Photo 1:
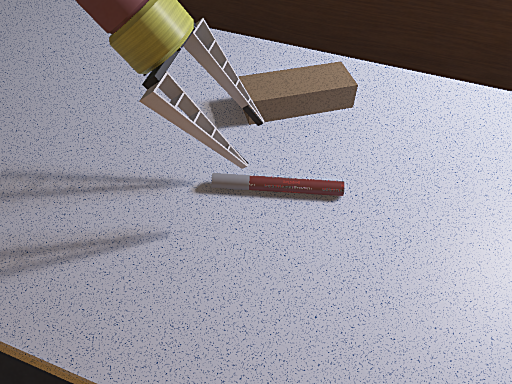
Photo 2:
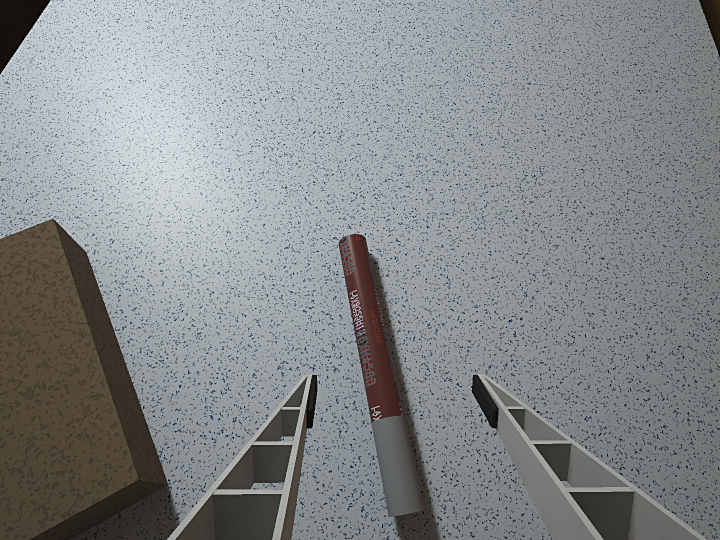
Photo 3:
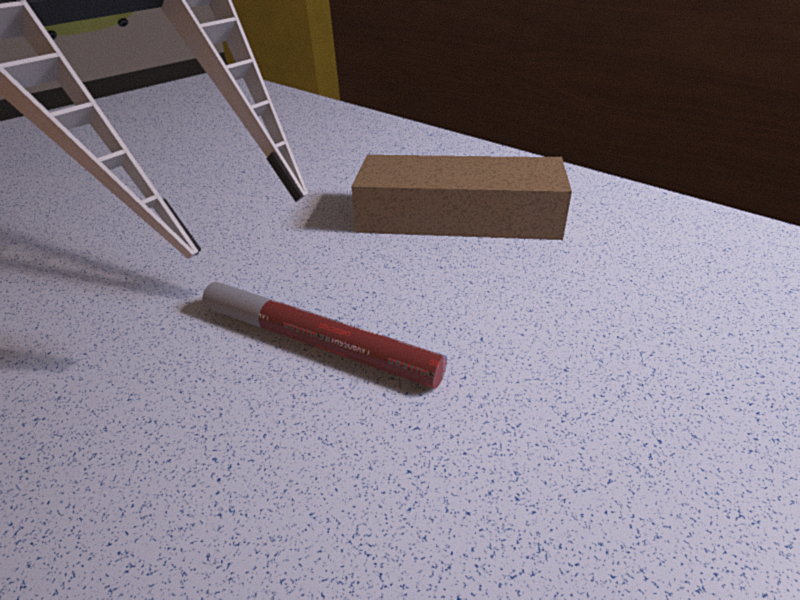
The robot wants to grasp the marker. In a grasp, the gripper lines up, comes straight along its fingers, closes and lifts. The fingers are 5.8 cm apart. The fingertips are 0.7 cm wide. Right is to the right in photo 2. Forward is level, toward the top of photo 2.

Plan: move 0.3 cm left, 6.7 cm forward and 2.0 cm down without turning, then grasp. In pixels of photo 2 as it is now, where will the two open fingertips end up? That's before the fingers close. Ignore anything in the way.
(319, 253) and (440, 254)

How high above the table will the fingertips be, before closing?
4.3 cm

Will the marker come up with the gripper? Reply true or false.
false

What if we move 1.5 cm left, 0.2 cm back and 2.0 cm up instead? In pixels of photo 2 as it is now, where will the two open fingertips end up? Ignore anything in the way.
(268, 375) and (442, 375)

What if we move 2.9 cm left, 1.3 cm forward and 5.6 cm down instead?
(265, 384) and (383, 384)
